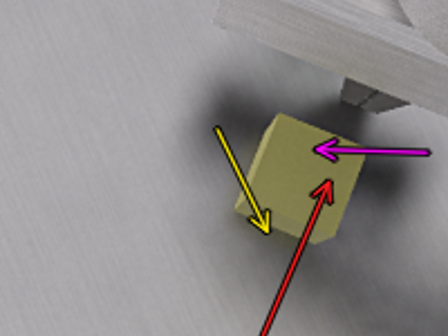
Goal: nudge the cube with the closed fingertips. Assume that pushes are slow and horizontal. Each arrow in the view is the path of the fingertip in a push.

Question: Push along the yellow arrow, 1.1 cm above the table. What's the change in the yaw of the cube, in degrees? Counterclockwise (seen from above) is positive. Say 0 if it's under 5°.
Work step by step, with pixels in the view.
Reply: The push goes from (217, 128) to (267, 231).
In the view, it goes mostly down.
The center of mass is at (297, 181).
The push's line passes left of the center of mass.
Pushing down, left of the center of mass, turns it counterclockwise.
Answer: 40
